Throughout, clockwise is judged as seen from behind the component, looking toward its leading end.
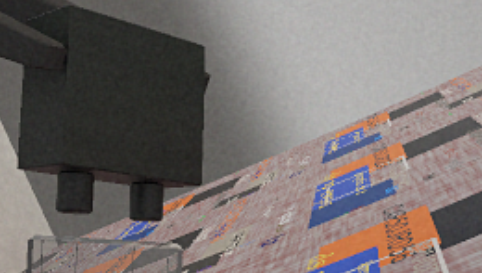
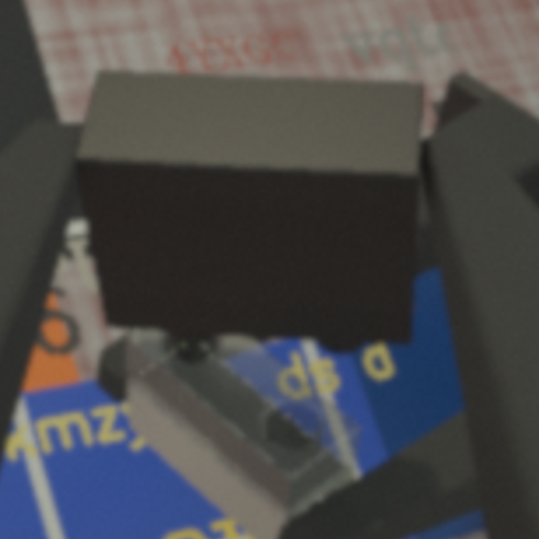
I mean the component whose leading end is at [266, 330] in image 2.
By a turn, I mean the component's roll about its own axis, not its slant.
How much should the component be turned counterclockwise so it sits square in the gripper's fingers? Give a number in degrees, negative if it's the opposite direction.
5
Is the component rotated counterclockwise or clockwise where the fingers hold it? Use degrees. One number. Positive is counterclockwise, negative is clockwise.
-5
